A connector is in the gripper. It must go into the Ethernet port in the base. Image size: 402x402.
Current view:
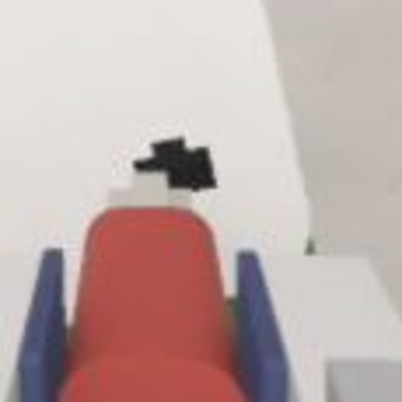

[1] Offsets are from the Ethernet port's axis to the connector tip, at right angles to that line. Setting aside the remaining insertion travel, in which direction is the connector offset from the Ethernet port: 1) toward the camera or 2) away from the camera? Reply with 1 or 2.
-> 2

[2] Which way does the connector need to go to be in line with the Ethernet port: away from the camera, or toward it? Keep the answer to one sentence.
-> It needs to go toward the camera.

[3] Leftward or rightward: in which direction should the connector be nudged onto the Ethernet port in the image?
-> Rightward

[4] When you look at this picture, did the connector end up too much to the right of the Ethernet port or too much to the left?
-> left

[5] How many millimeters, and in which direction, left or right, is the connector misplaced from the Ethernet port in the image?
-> 4.1 mm, left

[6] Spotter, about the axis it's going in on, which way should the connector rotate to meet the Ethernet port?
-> Counterclockwise
